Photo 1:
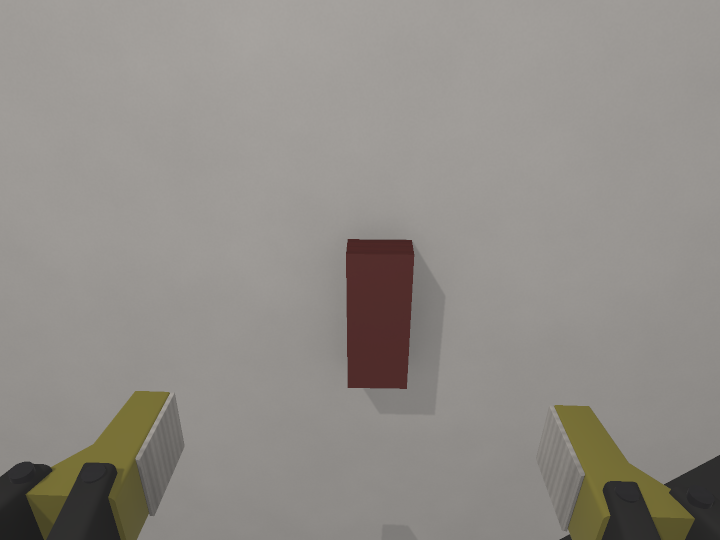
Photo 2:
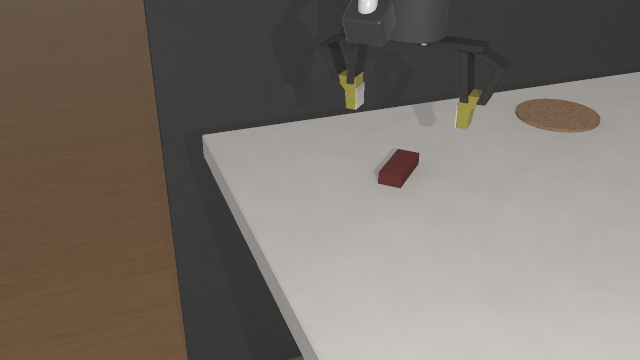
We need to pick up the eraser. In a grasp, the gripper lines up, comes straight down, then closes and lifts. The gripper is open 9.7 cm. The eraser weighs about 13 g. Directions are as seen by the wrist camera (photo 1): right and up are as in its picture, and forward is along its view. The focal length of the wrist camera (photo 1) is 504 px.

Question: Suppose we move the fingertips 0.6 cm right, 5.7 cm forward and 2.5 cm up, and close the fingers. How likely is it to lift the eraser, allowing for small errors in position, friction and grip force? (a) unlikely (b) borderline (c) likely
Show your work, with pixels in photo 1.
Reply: Open fingertips: (248, 309) and (502, 317)
Their height above the table: 0.3 cm
Way in: clear.
The fingers overlap it by 1.0 cm from their tips.
Width at the pads: 2.2 cm
Once gripped, the pads press on it head-on.
Weight: about 13 g
Center of mass: (378, 316), 0.1 cm horizontally from the middle of where it's gripped
The pads can hold that.
Answer: c
